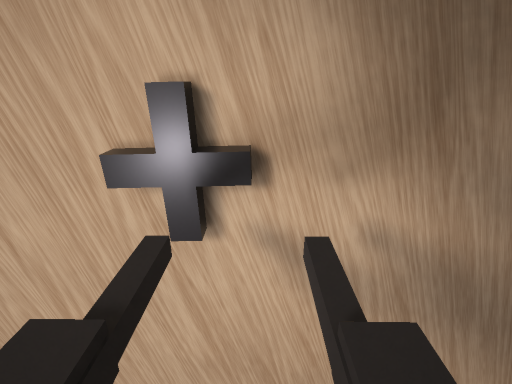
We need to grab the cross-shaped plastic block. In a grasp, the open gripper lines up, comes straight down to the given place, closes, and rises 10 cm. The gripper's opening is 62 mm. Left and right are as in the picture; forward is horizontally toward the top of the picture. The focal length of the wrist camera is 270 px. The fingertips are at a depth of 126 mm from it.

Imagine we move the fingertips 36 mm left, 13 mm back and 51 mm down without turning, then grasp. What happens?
It's held firmly, and lifts cleanly.

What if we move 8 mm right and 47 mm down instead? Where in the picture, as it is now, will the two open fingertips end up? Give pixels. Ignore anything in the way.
[206, 203] and [305, 204]

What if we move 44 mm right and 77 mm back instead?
[264, 360] and [372, 361]

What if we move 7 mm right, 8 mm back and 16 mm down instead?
[195, 241] and [311, 242]

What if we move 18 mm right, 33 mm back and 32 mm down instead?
[221, 262] and [321, 263]
